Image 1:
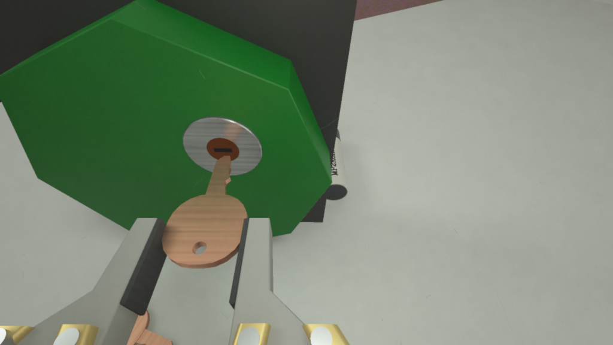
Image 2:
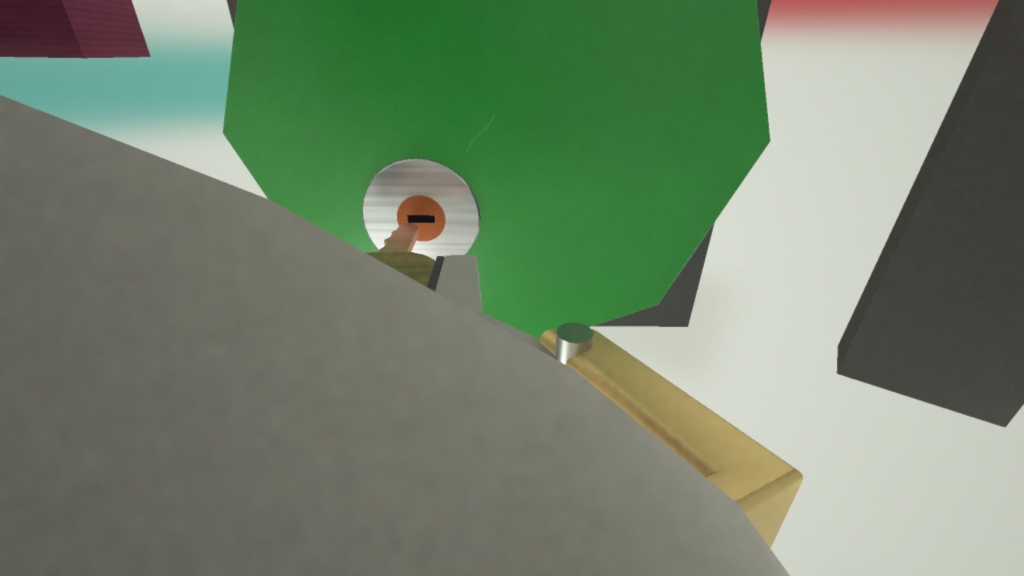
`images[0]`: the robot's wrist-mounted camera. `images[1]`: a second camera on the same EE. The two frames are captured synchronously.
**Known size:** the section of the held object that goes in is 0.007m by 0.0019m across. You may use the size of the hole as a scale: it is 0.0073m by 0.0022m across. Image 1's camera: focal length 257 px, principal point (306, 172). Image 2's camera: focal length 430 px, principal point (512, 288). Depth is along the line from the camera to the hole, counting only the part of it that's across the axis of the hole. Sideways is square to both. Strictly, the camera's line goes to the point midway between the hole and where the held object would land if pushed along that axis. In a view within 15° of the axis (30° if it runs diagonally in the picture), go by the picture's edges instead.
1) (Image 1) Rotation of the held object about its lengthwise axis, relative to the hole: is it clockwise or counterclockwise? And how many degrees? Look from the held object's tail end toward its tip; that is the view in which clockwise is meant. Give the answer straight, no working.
Counterclockwise, 1.5 degrees

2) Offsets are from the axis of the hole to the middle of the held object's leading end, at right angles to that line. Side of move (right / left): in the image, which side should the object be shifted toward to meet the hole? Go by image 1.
Left

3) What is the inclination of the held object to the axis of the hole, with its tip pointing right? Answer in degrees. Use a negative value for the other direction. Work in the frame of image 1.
0.0

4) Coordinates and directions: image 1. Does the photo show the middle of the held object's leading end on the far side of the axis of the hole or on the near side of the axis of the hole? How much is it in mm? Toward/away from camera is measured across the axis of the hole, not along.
Near side, 1 mm

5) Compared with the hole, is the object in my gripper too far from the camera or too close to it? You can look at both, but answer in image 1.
It's too close to the camera.

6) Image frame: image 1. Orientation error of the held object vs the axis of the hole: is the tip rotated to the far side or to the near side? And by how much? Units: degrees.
0.0 degrees

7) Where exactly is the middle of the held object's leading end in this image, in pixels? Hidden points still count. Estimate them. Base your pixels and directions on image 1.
(227, 157)

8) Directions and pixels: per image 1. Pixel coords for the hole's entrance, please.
(223, 150)

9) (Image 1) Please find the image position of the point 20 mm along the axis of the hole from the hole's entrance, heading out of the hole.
(211, 188)

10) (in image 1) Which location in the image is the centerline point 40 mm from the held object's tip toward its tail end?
(199, 253)

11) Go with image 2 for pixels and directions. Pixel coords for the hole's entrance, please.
(421, 218)

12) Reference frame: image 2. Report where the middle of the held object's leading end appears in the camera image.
(407, 226)

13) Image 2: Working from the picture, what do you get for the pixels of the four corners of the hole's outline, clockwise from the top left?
(407, 214), (434, 215), (435, 222), (407, 222)

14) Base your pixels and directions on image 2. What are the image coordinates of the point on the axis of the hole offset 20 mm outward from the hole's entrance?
(406, 248)

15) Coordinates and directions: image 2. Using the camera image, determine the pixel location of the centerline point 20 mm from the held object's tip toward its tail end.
(389, 258)

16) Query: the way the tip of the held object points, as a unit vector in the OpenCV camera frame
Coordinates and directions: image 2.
[-0.02, -0.48, 0.88]

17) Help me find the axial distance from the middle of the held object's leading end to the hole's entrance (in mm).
5 mm

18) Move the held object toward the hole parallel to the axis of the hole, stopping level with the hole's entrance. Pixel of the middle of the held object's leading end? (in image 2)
(411, 220)

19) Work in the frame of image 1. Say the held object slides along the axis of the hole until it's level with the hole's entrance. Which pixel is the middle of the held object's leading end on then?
(229, 149)
